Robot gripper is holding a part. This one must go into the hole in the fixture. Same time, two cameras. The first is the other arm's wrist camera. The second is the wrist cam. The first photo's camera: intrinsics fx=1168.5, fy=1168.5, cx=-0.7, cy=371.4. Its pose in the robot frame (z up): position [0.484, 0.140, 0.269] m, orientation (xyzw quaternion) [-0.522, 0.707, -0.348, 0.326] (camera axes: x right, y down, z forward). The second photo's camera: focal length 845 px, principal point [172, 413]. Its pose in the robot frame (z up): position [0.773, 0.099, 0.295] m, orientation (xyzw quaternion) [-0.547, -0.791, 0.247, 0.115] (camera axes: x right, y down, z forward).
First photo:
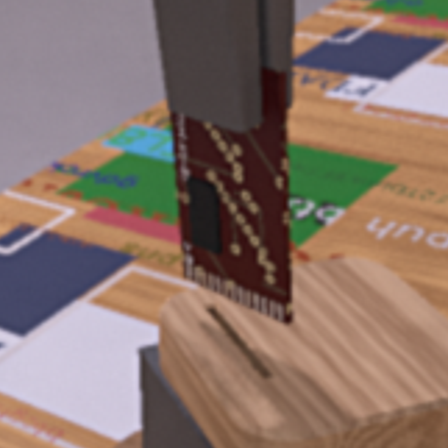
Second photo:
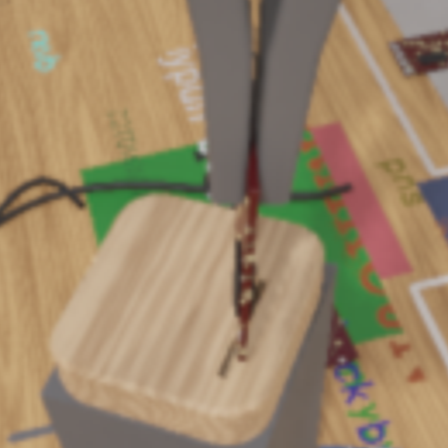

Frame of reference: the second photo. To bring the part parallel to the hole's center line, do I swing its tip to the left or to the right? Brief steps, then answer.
Tip at [239, 308]
30 mm back along its center line: [245, 209]
If it were straight, that would be at [235, 206]
The difference has a component of 9.9 px to the right
At about 5.48 px/mm, that's 9.9 / 5.48 = 1.8 mm
Its tail end leans asin(1.8 / 30) = 3° that way, so its tip points to the left
Answer: Right

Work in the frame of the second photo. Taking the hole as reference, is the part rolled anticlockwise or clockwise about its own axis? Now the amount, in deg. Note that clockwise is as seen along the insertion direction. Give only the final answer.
22 degrees anticlockwise

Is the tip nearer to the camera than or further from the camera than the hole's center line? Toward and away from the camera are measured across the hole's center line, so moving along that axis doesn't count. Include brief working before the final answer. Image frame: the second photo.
The second photo: tip at [239, 308], hole at [242, 324]
The first photo: tip at [236, 299], hole at [238, 338]
Let g be the gap along the axis, d the offset away from the second photo's camera, and s the offset to the right in the second photo
s ≈ -0.6 mm
In the second photo it looks 3.6 mm out along the axis: 0.6 g + 0.8 d = 3.6
In the first photo it looks 7.5 mm out along the axis: 0.85 g - 0.37 d - 0.38 s = 7.5
Solving: g = 7.9 mm, d = -1.4 mm
Answer: Nearer
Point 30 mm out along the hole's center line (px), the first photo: [241, 200]
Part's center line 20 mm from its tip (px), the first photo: [230, 208]
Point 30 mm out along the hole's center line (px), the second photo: [239, 230]
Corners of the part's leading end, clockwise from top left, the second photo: [233, 257], [240, 257], [245, 362], [237, 362]
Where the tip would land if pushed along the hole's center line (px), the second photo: [240, 330]
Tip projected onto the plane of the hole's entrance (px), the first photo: [235, 334]

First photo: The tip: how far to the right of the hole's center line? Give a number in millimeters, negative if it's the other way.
-0.6
